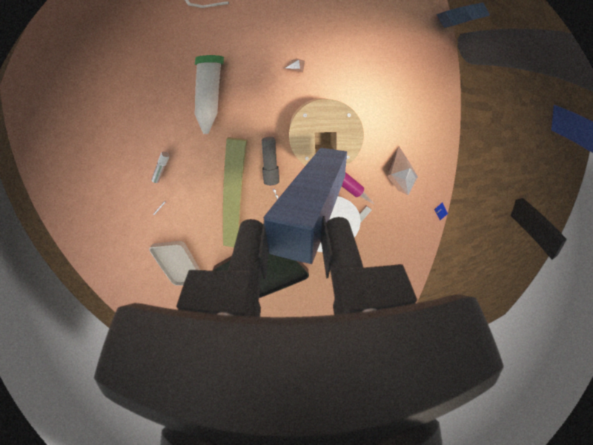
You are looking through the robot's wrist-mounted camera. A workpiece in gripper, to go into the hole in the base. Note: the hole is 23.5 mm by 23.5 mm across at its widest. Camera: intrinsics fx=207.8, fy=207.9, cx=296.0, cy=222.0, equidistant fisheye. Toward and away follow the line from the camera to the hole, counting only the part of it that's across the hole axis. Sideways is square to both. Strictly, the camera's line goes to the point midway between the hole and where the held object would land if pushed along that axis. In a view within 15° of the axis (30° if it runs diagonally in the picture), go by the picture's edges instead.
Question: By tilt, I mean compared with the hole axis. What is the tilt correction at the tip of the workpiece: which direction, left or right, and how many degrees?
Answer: Left, 19°
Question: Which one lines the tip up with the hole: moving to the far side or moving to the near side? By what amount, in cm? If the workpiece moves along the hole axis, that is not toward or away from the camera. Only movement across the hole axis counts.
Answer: 0.25 cm to the near side
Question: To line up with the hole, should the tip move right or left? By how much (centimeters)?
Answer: 0.35 cm right
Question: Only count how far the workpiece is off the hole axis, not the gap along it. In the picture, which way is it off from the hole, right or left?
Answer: left
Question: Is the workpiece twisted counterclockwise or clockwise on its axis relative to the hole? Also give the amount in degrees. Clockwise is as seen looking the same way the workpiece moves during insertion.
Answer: 2° clockwise
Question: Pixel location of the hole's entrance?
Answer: [325, 142]
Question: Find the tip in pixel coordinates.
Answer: [333, 161]
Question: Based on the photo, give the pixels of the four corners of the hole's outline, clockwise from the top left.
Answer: [314, 132], [336, 132], [336, 152], [315, 153]
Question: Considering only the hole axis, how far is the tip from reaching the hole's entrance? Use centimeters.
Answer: Can't tell exactly at this size: roughly 5.00 to 7.40 cm. A closer look would help.
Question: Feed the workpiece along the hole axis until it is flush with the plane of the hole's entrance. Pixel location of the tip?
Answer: [324, 146]
